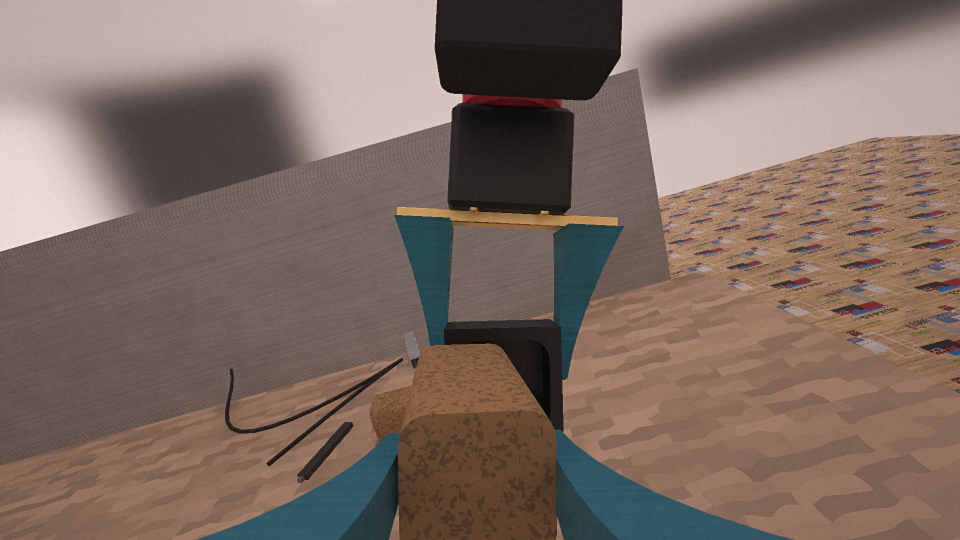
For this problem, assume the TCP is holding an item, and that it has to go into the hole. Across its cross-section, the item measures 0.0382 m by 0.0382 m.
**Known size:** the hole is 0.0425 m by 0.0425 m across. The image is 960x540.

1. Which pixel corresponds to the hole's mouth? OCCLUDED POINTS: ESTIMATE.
x=504, y=386
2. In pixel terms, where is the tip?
x=463, y=388
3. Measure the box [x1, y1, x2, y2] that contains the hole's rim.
[456, 338, 551, 434]
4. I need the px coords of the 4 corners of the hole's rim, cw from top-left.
x=456, y=341, x=549, y=338, x=551, y=431, x=458, y=434
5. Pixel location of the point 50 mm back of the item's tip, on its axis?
x=470, y=437
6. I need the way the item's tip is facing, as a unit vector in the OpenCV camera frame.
[-0.09, -0.03, 1.00]
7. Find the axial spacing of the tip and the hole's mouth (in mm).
11.3 mm
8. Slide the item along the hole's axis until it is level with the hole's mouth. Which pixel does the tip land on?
x=463, y=381
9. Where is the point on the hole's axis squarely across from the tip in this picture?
x=506, y=393
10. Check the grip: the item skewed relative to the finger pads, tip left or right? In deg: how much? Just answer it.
Left, 4 degrees
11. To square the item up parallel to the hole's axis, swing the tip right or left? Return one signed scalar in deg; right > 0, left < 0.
4
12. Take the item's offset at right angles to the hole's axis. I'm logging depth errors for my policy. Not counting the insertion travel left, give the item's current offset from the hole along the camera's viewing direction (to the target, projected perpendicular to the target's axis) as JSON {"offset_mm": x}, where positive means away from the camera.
{"offset_mm": -4.2}
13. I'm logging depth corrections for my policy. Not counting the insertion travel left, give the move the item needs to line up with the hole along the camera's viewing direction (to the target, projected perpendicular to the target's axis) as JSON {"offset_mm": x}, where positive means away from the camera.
{"offset_mm": 4.2}
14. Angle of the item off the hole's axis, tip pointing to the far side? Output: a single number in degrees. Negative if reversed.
-2
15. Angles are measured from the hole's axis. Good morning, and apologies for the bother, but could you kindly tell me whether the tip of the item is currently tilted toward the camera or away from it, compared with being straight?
Toward
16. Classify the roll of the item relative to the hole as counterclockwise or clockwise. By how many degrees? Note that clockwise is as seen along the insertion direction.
Clockwise, 1 degree
